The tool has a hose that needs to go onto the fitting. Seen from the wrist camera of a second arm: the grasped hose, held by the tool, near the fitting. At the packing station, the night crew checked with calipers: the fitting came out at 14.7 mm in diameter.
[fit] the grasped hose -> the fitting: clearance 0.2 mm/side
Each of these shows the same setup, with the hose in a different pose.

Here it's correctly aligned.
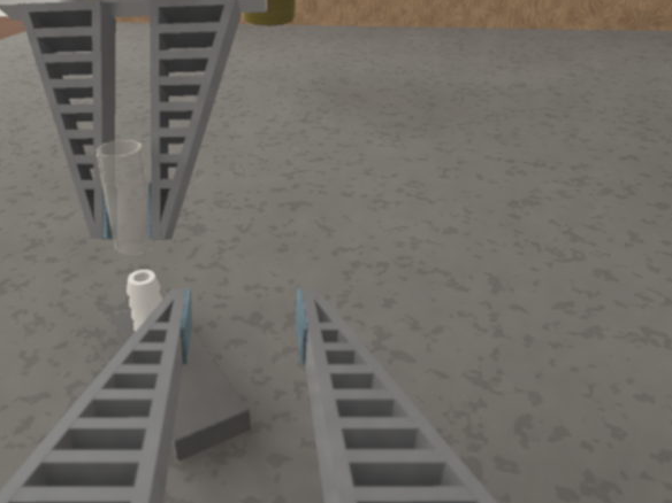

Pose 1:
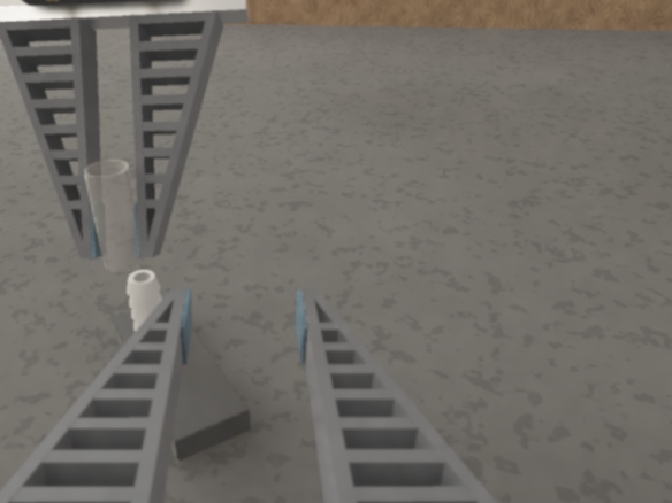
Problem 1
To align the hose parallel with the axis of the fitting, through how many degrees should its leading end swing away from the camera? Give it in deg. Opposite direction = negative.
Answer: 0
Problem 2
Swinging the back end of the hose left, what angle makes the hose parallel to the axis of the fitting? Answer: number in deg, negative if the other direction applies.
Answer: 0
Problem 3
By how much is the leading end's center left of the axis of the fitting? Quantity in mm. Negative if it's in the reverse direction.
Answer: 6

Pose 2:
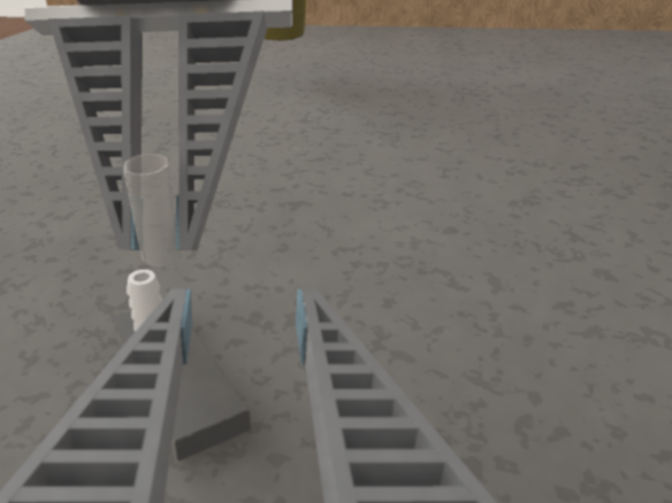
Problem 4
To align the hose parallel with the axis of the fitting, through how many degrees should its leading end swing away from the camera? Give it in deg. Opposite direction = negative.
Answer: -5
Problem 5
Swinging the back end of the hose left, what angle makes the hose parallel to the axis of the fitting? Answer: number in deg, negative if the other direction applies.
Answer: -1
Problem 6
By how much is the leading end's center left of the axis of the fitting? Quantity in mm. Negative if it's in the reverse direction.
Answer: -10

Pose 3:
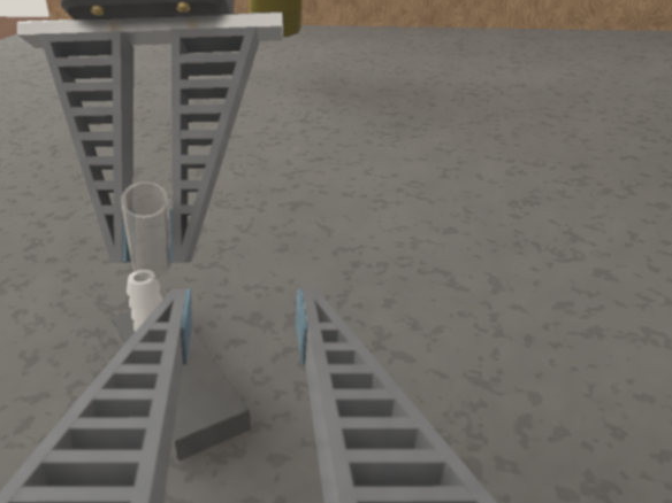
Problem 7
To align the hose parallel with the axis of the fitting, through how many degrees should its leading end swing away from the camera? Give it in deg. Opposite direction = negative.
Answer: -25
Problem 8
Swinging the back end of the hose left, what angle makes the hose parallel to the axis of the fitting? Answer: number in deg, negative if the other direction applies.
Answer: 1
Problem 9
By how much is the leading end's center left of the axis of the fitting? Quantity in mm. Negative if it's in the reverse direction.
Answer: -6
